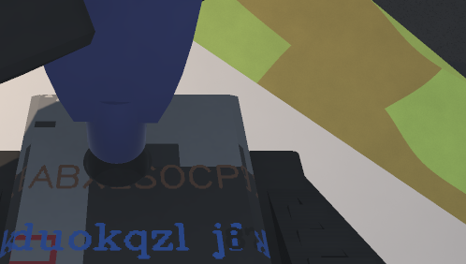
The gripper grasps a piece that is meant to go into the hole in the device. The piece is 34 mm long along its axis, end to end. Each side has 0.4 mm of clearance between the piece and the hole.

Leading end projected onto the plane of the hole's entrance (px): (117, 159)
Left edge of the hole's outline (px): (86, 161)
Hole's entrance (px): (117, 160)

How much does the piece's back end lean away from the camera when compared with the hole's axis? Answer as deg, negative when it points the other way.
-3

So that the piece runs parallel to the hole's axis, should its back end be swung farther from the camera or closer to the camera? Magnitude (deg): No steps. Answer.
Farther, 3 deg
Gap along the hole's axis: 3 mm
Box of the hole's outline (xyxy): [86, 138, 148, 184]
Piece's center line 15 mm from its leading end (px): (114, 9)

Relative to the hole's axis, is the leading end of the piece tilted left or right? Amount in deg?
Left, 1 deg
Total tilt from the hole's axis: 3 deg
